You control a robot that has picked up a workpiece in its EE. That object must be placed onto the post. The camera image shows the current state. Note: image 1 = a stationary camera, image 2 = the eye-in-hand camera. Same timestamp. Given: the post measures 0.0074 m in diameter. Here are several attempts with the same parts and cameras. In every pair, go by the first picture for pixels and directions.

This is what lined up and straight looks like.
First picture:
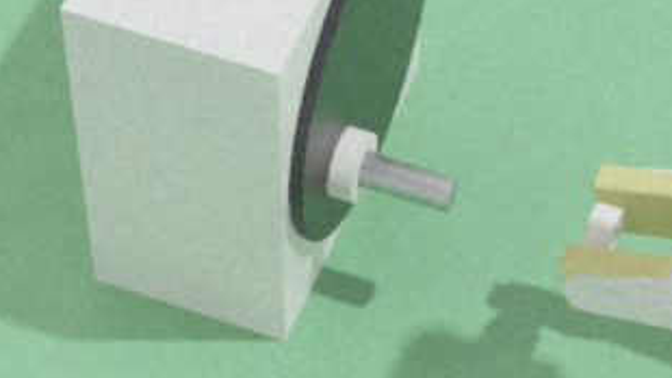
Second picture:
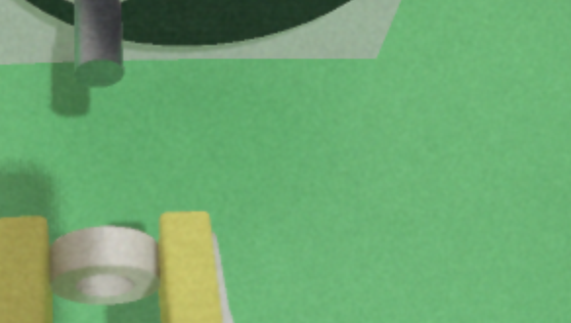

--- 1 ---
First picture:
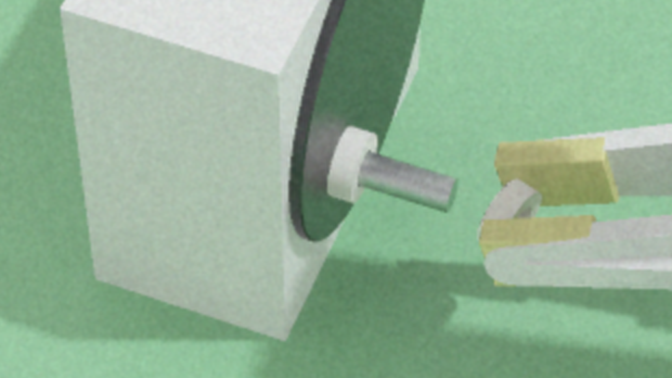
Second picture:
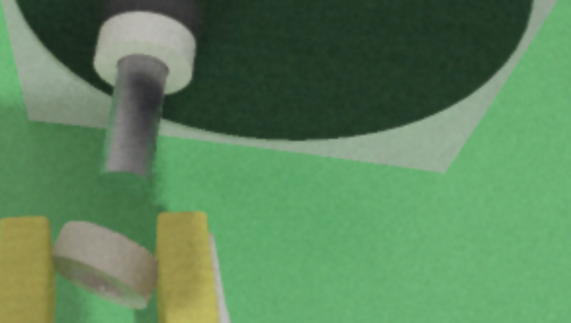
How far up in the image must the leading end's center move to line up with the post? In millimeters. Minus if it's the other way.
0.0

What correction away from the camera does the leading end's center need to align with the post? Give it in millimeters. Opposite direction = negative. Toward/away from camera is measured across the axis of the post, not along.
0.0

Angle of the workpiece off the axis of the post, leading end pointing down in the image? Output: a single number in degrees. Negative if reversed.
-15

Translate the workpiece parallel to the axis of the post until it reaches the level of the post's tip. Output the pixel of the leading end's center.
(452, 195)

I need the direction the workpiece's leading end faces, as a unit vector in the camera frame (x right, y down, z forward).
[-0.79, -0.51, 0.33]

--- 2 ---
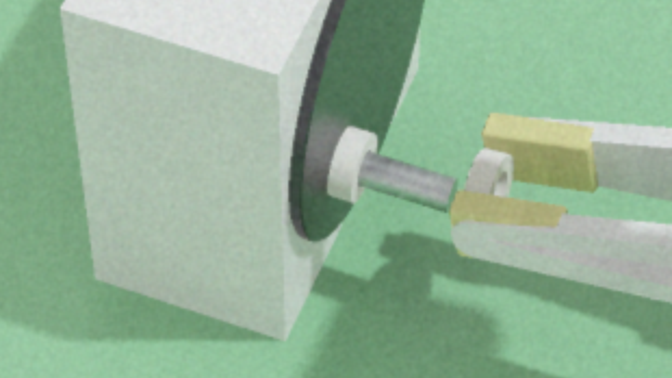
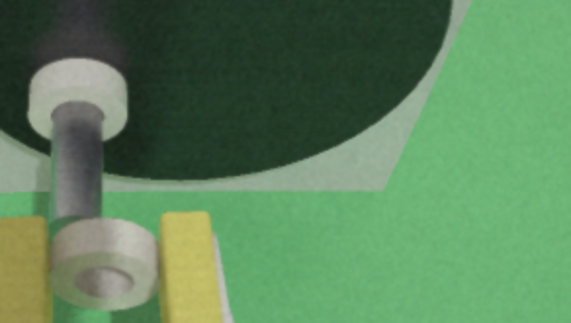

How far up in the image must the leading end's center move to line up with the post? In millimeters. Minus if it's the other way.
-3.7

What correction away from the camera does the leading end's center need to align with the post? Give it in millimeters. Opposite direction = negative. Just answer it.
-1.9

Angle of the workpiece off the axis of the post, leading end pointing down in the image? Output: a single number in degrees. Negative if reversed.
2

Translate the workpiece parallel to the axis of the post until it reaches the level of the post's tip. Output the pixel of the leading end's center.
(459, 178)

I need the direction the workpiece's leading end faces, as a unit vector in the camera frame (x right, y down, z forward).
[-0.92, -0.25, 0.31]

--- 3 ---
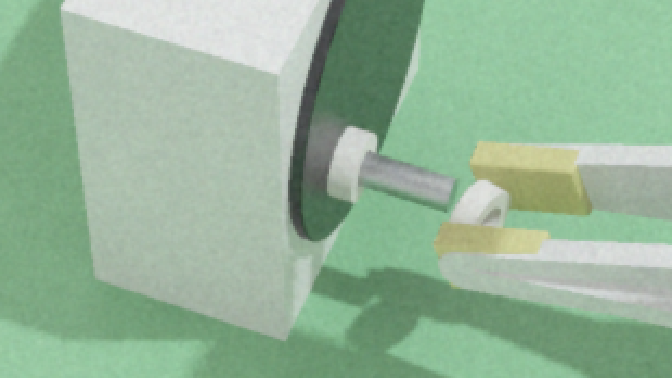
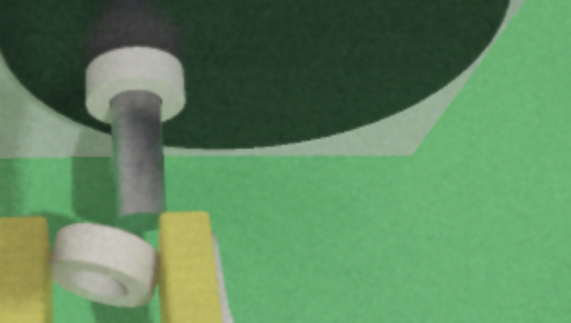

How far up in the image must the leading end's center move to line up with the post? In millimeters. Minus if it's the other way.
2.2

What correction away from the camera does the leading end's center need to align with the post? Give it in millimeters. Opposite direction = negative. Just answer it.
4.6

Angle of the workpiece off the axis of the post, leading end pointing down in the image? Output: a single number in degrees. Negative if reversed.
-12

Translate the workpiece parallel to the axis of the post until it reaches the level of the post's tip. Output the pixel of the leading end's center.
(445, 205)

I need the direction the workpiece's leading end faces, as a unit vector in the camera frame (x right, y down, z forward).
[-0.79, -0.47, 0.40]

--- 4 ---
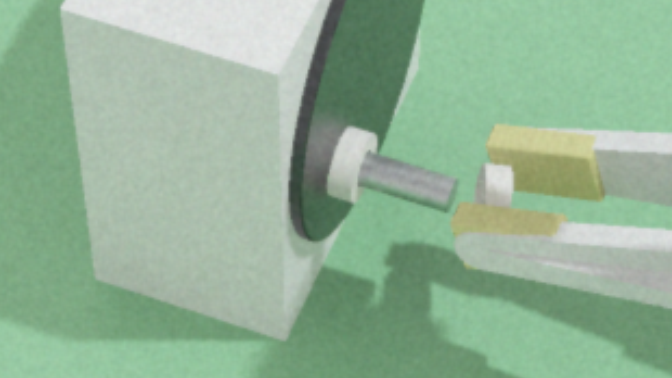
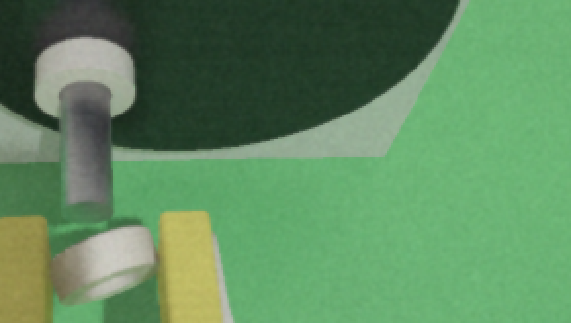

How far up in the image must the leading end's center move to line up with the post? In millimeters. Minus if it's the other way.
-0.9

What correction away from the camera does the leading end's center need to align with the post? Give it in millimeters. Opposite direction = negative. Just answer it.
-1.0

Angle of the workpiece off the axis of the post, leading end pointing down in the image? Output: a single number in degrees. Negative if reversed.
10

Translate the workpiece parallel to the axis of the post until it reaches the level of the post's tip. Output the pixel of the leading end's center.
(454, 191)

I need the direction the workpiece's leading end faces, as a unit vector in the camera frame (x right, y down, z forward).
[-0.99, -0.13, -0.10]

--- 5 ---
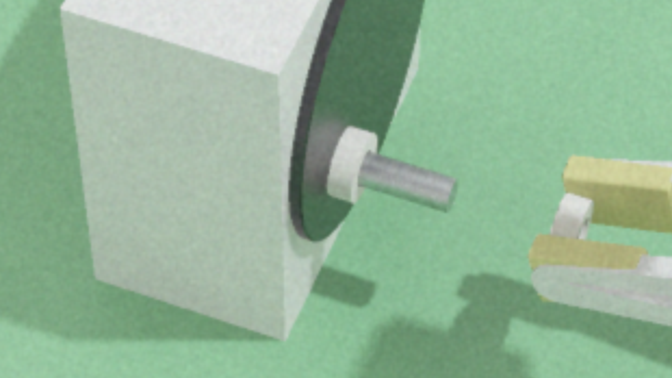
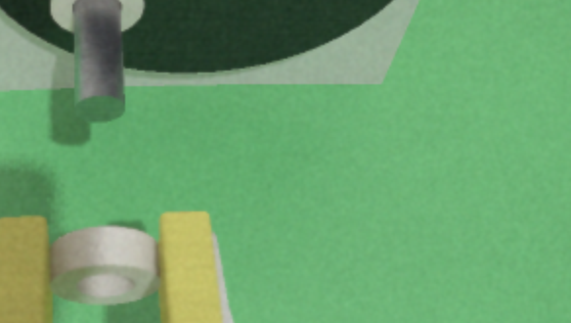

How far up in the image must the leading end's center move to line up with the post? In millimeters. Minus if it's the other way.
0.1

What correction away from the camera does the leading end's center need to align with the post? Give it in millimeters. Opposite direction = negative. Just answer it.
-0.1

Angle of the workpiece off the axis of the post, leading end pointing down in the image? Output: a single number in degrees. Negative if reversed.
0

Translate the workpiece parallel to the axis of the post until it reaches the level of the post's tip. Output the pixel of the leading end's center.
(452, 196)

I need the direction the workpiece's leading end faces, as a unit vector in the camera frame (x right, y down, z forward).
[-0.93, -0.29, 0.21]
